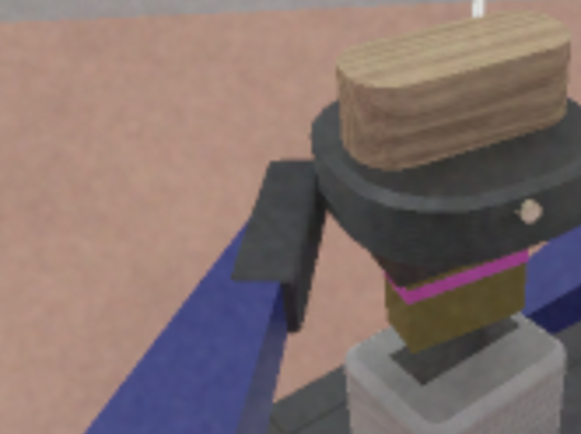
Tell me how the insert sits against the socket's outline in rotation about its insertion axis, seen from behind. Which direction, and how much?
Clockwise, 11 degrees

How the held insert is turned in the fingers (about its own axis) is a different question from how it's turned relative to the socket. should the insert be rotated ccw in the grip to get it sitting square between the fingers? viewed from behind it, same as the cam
no

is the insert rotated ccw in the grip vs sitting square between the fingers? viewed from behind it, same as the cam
yes
